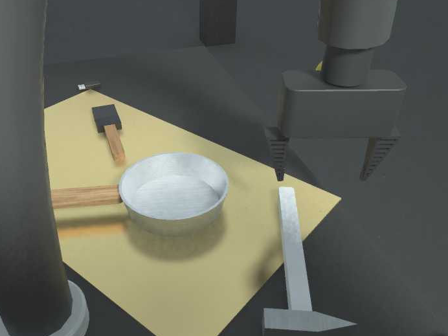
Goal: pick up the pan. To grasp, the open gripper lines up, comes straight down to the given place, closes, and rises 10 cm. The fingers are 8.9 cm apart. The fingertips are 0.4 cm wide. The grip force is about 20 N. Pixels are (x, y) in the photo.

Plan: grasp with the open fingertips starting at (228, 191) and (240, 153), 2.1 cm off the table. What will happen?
A finger hits the pan on the way in.
